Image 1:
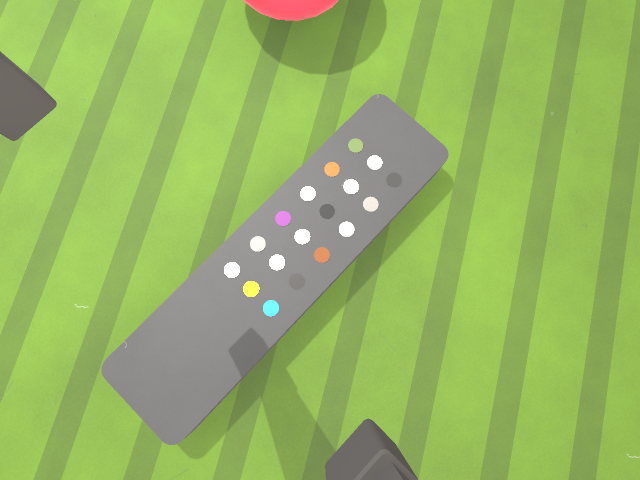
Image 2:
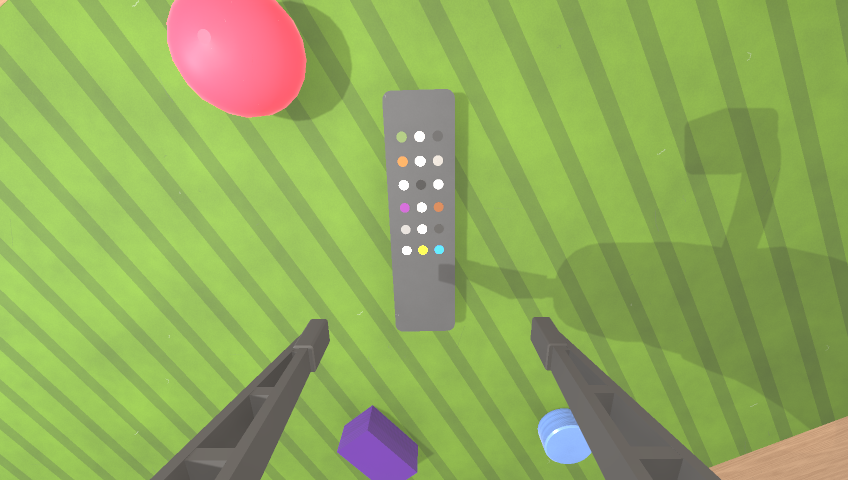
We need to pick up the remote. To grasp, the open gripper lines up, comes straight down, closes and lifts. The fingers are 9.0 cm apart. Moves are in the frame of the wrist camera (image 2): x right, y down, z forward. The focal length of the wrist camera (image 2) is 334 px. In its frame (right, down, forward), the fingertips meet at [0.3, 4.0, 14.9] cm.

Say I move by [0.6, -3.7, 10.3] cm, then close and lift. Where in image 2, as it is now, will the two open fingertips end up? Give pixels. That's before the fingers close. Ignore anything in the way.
[375, 244] and [495, 243]

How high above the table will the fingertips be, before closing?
1.2 cm

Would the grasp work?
Yes
